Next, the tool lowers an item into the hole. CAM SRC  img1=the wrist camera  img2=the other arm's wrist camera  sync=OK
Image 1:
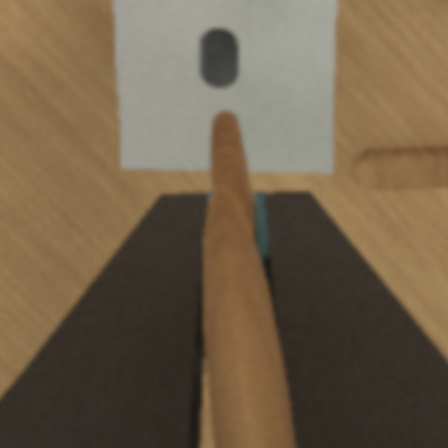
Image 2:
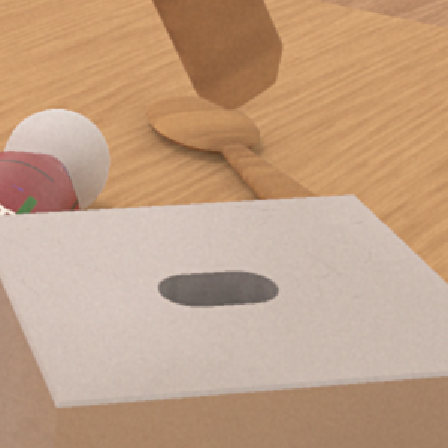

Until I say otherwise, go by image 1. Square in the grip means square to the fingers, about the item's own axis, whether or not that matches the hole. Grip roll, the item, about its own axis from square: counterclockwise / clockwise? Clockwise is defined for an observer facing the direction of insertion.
Counterclockwise
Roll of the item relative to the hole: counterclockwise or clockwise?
Counterclockwise
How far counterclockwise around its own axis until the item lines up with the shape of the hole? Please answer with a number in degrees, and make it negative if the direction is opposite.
-10
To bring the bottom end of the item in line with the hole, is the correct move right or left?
Left
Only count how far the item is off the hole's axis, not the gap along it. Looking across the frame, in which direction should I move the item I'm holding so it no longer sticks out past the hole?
To the left.
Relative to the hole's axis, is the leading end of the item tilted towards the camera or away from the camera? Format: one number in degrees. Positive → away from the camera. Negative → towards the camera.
29
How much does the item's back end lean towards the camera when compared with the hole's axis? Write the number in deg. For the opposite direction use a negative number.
29
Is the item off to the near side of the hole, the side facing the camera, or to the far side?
far
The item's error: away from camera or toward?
Away from the camera.
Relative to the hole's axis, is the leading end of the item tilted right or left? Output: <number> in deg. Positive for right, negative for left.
-1
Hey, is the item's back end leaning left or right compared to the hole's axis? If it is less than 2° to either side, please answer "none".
none
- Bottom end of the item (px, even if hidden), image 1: (227, 140)
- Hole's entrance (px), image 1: (218, 58)
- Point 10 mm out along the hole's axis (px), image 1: (216, 80)
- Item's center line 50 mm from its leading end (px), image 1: (232, 189)
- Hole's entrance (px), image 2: (218, 288)
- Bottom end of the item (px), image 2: (250, 93)
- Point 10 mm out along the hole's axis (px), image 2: (225, 227)
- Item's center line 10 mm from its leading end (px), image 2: (223, 32)
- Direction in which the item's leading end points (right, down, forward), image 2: [0.48, 0.76, 0.45]
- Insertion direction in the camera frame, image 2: [-0.02, 0.87, 0.50]
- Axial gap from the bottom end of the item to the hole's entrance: 28.8 mm
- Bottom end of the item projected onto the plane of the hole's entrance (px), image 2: (228, 274)
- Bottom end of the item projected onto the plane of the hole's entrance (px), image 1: (234, 68)
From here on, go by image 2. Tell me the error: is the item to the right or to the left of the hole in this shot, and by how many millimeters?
To the right, 1.3 millimeters
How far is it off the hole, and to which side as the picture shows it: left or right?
1.3 mm to the right
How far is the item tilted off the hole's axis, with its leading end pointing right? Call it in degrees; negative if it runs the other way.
29
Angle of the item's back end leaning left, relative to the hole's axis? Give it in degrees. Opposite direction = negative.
29
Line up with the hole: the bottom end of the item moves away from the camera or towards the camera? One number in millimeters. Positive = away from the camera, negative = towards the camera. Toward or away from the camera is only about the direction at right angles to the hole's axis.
-5.1
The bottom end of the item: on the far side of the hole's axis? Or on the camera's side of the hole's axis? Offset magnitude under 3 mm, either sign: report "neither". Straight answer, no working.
Far side
